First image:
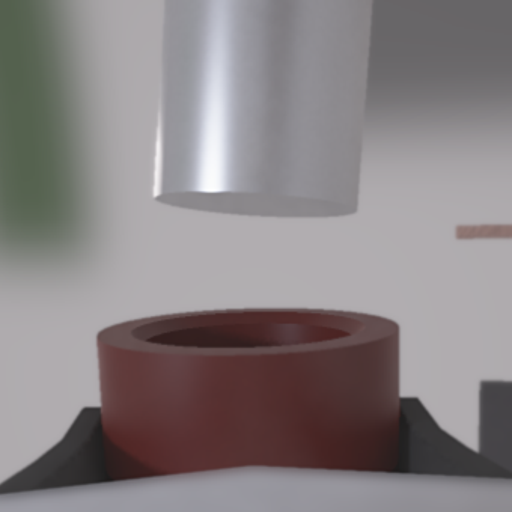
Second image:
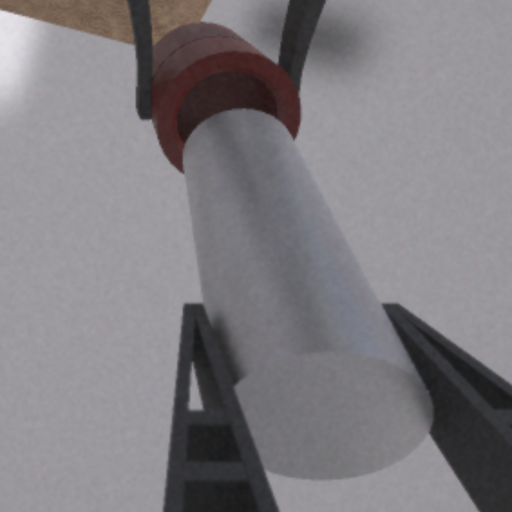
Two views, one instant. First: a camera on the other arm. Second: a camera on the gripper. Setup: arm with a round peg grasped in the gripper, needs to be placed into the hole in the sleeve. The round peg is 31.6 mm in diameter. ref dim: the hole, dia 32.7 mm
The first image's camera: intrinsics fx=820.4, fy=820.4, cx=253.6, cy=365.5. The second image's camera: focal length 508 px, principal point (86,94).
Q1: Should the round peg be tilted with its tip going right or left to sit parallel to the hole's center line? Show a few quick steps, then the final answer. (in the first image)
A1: Tip at (255,205)
20 mm back along its center line: (263,74)
If it were straight, that would be at (252,71)
The difference has a component of 11.9 px right
At about 6.55 px/mm, that's 11.9 / 6.55 = 1.8 mm
Its rear end leans asin(1.8 / 20) = 5° that way, so its tip points left
So: Right

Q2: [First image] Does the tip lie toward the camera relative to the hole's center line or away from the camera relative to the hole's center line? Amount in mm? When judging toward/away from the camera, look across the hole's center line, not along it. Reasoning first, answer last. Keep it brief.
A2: The first image: tip at (255,205), hole at (248,327)
The second image: tip at (238,157), hole at (228,121)
Let g be the gap along the axis, d the offset away from the first image's camera, and s the offset to the right in the first image
s ≈ 1.8 mm
In the first image it looks 18.9 mm out along the axis: 0.99 g + 0.15 d = 18.9
In the second image it looks 10.1 mm out along the axis: 0.45 g + 0.71 d - 0.54 s = 10.1
Solving: g = 18.5 mm, d = 3.9 mm
So: Away, 3.9 mm

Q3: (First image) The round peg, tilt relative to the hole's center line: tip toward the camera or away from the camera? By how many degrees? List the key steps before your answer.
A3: If it were straight, the round peg would be seen about 90° from end-on
It's seen about 96° from end-on
Its rear end leans 96 - 90 = 6° away from the camera, so its tip points toward the camera
So: Toward, 6°
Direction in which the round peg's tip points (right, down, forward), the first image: [-0.06, 0.99, 0.08]
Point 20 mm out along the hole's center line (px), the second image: (247,147)
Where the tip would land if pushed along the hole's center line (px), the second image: (221,132)
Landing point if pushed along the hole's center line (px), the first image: (259,323)

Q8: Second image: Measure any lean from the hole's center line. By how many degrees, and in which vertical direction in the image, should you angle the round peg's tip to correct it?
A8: 7° down

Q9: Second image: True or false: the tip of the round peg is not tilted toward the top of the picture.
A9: False

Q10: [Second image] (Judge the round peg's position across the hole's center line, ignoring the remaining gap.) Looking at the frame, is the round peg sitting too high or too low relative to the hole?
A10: Too low
